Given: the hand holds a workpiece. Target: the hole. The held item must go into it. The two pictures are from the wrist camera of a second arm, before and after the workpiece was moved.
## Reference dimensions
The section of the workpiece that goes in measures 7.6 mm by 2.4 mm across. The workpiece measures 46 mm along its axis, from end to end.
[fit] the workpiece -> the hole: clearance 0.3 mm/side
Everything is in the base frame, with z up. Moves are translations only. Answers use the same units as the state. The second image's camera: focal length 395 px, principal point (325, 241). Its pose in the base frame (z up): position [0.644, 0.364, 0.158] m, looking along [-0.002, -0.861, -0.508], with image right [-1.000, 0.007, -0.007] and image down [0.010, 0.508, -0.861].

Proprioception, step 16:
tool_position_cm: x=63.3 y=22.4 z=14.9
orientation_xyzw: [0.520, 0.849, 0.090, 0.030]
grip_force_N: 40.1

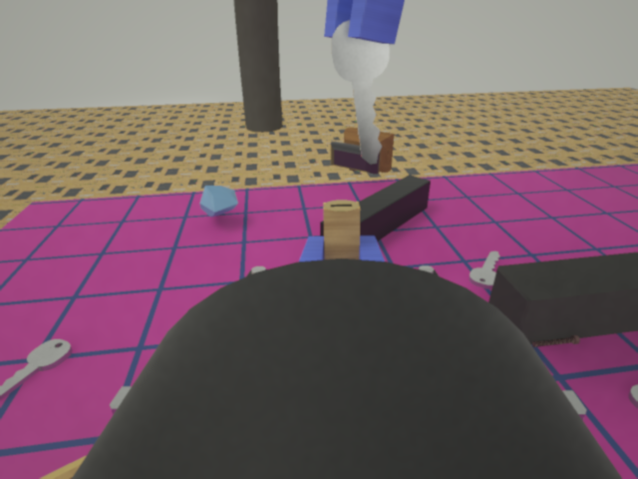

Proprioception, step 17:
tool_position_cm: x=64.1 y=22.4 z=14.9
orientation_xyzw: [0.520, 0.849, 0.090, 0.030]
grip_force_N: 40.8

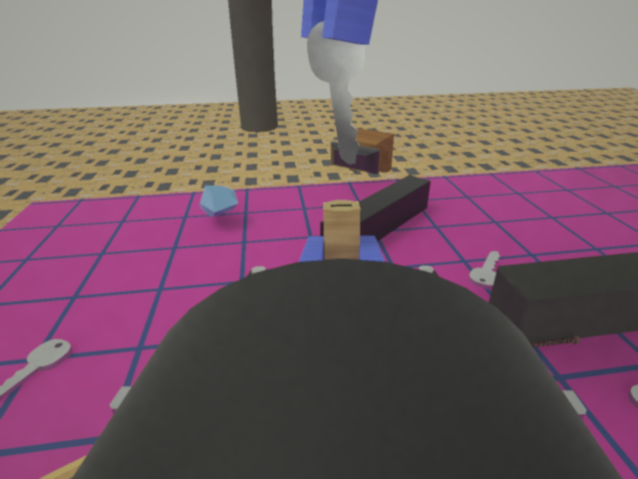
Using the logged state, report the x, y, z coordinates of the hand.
x=64.1 y=22.4 z=14.9
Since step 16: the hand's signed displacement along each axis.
x=0.8 y=0.0 z=0.0
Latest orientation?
[0.520, 0.849, 0.090, 0.030]
